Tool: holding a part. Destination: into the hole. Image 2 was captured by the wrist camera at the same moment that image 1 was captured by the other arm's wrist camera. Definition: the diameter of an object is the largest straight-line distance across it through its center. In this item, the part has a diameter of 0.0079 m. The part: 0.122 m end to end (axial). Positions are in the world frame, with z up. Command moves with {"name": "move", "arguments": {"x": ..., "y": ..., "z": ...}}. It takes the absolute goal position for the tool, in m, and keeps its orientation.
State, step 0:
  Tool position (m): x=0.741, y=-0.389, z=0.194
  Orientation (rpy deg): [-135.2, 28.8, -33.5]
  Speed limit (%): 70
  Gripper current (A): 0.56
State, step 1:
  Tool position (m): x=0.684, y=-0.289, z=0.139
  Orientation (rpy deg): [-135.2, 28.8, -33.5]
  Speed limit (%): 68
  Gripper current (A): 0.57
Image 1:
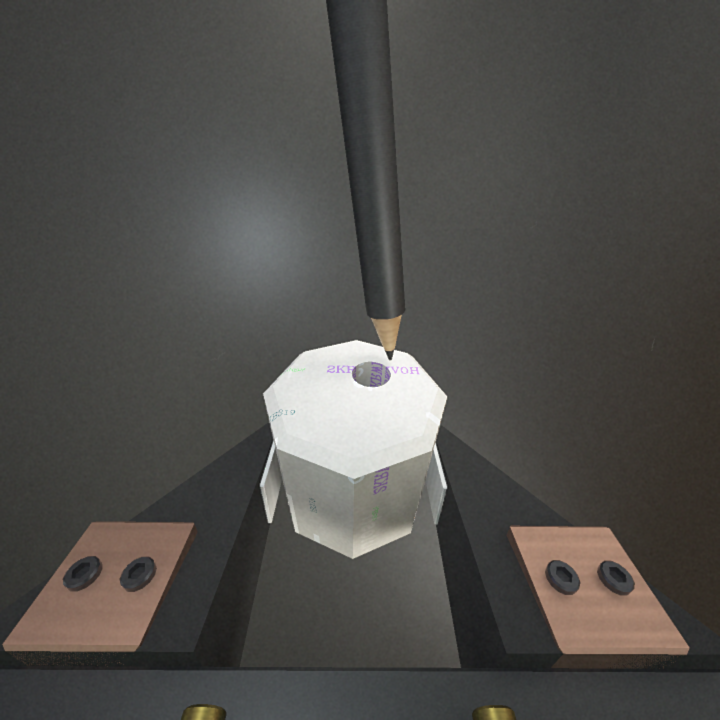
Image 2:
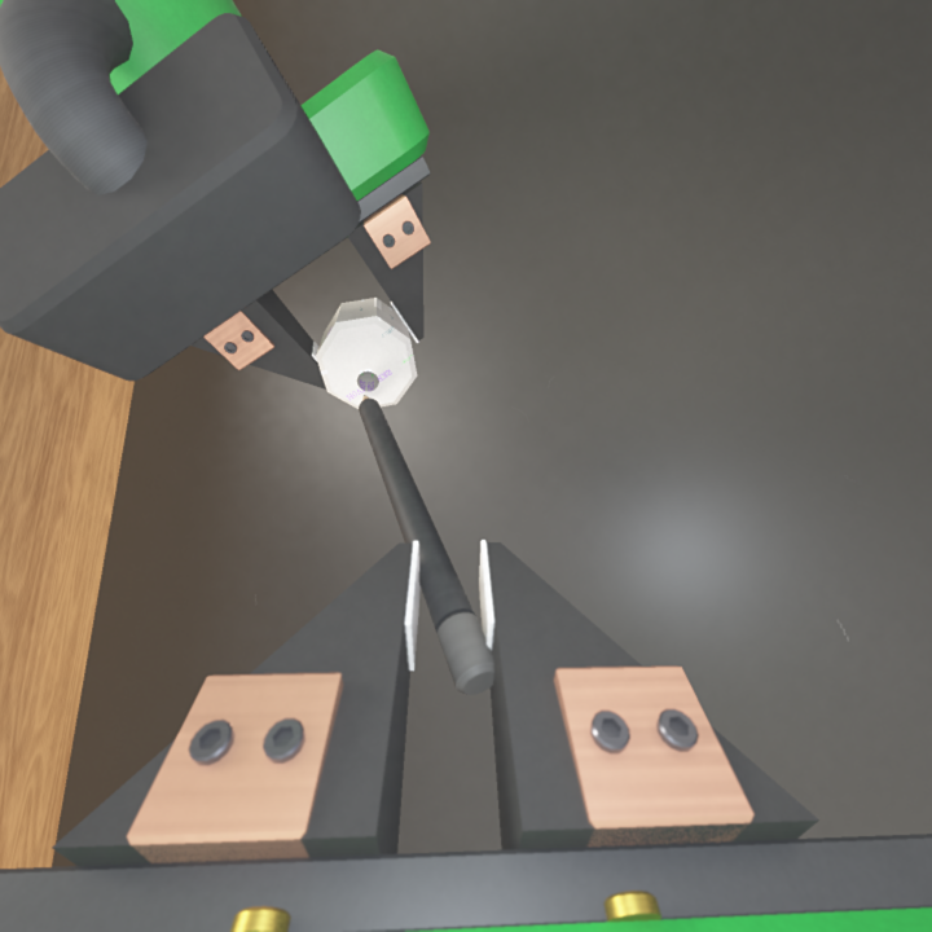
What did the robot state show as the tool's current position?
x=0.684, y=-0.289, z=0.139
